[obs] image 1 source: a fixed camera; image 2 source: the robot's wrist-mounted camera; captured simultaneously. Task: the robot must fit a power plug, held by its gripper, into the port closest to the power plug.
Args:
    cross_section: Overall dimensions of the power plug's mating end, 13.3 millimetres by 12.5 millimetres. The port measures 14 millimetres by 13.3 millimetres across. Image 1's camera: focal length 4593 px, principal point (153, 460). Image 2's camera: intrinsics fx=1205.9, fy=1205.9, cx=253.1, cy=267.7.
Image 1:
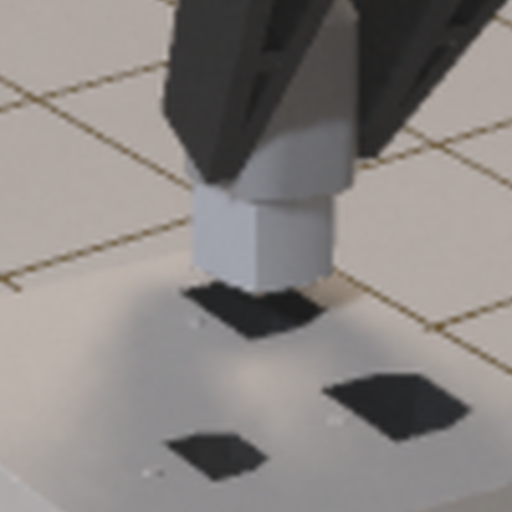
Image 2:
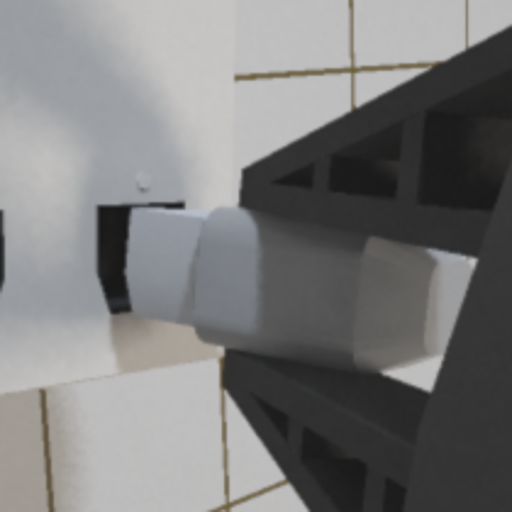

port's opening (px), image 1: (258, 304)
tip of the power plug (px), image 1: (266, 274)
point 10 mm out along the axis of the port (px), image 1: (267, 228)
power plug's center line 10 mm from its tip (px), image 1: (268, 191)
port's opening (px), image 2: (142, 257)
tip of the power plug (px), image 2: (160, 261)
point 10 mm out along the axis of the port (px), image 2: (198, 265)
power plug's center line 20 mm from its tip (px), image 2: (304, 284)
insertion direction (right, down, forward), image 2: [-0.71, -0.10, 0.69]
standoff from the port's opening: 4 mm
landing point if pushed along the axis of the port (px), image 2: (136, 257)
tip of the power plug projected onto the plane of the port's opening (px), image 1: (262, 308)
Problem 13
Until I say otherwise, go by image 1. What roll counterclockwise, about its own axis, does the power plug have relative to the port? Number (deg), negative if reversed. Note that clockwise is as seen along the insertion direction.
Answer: -4
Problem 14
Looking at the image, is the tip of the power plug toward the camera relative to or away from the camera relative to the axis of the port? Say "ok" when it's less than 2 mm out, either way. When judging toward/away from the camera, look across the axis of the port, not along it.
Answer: ok
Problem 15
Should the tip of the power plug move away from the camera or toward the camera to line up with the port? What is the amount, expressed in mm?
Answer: 1 mm away
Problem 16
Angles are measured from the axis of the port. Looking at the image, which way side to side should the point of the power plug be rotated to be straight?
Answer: Left
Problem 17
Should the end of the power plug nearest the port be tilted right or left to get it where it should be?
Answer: left
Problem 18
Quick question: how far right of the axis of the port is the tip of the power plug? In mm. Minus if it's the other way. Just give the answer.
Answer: 1
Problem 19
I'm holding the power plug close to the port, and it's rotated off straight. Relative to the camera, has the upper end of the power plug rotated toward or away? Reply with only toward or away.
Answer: away
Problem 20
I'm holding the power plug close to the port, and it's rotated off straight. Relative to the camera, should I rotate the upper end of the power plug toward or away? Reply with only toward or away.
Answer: toward
